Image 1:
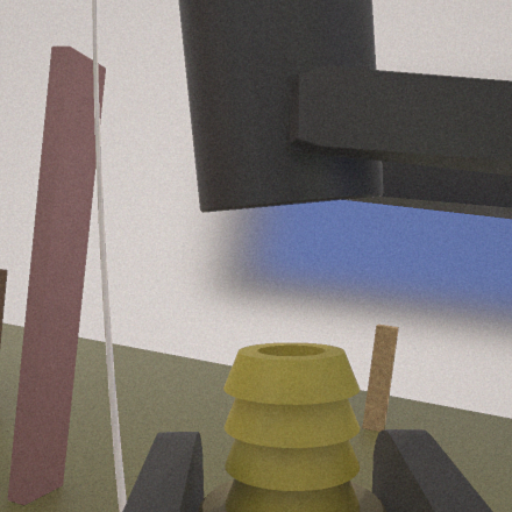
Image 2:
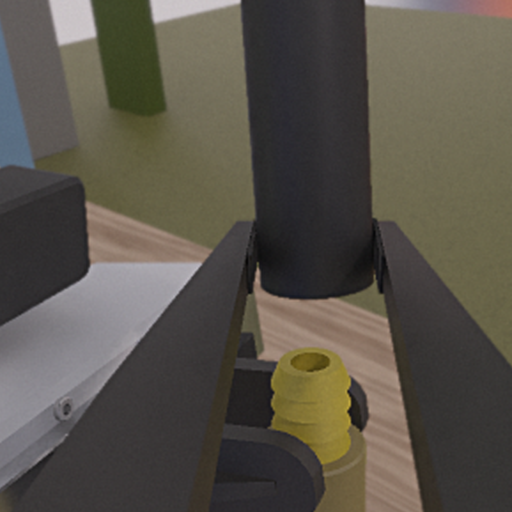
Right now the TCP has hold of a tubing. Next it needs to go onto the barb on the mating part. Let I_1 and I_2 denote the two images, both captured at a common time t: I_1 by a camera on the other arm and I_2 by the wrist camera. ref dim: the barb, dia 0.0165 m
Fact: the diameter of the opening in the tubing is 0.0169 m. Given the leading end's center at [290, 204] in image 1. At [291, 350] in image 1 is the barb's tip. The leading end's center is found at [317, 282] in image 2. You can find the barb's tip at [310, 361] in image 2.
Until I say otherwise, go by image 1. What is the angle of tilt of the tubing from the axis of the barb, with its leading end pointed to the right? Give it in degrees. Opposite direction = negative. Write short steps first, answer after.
Leading end at [290, 204]
20 mm back along its center line: [276, 32]
If it were straight, that would be at [290, 36]
The difference has a component of 13.0 px to the left
At about 8.45 px/mm, that's 13.0 / 8.45 = 1.5 mm
Its back end leans asin(1.5 / 20) = 4° that way, so its leading end points to the right
=> 4
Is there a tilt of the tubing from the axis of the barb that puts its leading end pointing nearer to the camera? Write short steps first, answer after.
If it were straight, the tubing would be seen about 95° from end-on
It's seen about 90° from end-on
Its back end leans 95 - 90 = 5° nearer to the camera, so its leading end points further from the camera
=> No
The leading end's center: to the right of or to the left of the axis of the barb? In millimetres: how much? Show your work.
Leading end at [290, 204], barb at [291, 350]
Gap along the axis ≈ 17.7 mm
Pushed straight on, it lands at [291, 348]
Its miss has a component of 0.3 px to the right
Scale that way ≈ 8.18 px/mm
Offset = 0.3 / 8.18 = 0.0 mm
=> 0.0 mm
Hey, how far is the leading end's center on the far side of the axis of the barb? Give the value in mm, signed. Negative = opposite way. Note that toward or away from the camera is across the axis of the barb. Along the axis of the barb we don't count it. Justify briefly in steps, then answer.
Image 1: leading end at [290, 204], barb at [291, 350]
Image 2: leading end at [317, 282], barb at [310, 361]
Let g be the gap along the axis, d the offset away from image 1's camera, and s the offset to the right in image 1
s ≈ 0.0 mm
In image 1 it looks 17.7 mm out along the axis: 0.99 g + 0.16 d = 17.7
In image 2 it looks 1.6 mm across the axis (right is positive): 0.89 d - 0.45 s = 1.6
Solving: g = 17.6 mm, d = 1.8 mm
=> 1.8
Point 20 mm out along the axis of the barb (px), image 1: [290, 183]
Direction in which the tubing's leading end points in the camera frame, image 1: [0.09, 0.99, 0.14]
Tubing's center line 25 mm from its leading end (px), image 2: [310, 154]
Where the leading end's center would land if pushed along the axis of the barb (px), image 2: [318, 363]
